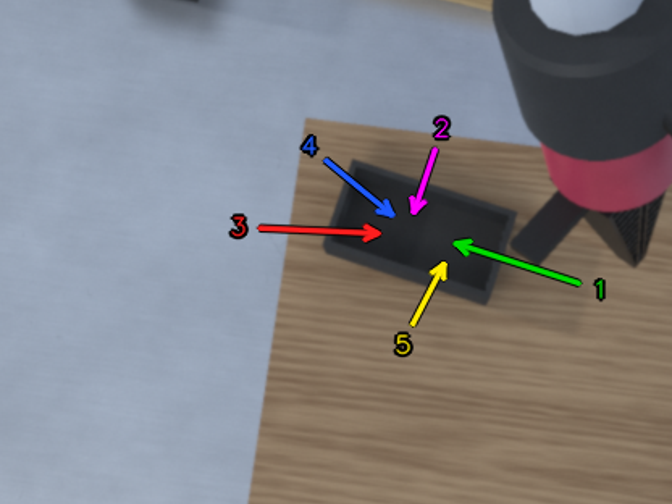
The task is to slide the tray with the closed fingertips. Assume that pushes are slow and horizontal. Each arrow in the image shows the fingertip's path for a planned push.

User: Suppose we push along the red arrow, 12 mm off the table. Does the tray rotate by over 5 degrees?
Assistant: No.
